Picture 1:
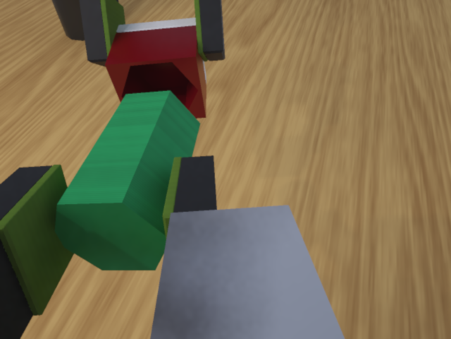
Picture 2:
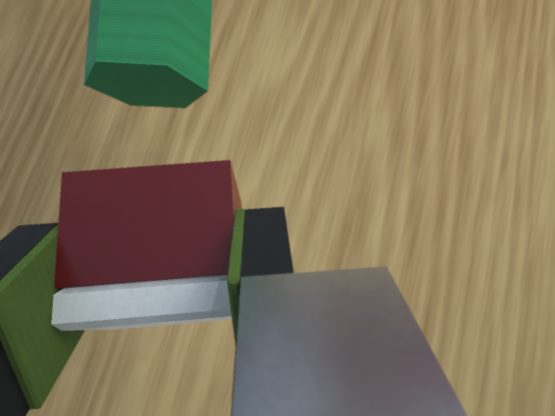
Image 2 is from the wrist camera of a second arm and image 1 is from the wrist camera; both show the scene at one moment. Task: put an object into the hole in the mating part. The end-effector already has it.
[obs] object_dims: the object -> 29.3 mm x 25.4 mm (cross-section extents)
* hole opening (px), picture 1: (159, 93)
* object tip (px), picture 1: (158, 126)
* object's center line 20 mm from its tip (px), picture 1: (142, 164)
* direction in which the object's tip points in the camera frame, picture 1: [0.09, -0.66, 0.74]
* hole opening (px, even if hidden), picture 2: (165, 189)
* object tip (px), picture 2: (146, 88)
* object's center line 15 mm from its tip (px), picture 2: (150, 29)
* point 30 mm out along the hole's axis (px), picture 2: (164, 78)
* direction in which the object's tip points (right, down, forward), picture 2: [-0.02, 0.99, -0.11]
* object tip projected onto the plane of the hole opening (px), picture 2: (145, 183)
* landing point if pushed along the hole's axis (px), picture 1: (164, 82)
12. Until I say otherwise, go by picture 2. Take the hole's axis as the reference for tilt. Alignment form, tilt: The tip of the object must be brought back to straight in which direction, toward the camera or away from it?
The tip must be brought back 11° toward the camera.
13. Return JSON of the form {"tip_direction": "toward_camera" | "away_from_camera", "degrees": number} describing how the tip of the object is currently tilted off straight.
{"tip_direction": "away_from_camera", "degrees": 11}
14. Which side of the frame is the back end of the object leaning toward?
Right
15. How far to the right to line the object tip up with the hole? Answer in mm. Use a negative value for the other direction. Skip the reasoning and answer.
+4.3
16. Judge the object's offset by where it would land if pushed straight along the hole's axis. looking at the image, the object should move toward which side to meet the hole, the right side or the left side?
the right side
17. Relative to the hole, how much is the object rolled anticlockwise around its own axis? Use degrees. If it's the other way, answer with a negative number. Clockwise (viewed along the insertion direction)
+3
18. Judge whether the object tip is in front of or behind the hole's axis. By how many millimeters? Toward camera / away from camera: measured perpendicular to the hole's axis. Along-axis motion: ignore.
3.9 mm in front
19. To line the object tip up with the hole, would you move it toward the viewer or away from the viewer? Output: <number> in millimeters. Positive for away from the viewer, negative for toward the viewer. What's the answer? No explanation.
+3.9
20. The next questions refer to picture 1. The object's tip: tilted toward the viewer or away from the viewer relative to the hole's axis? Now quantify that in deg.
7° away
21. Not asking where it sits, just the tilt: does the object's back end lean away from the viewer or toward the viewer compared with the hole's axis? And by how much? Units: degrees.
7° toward
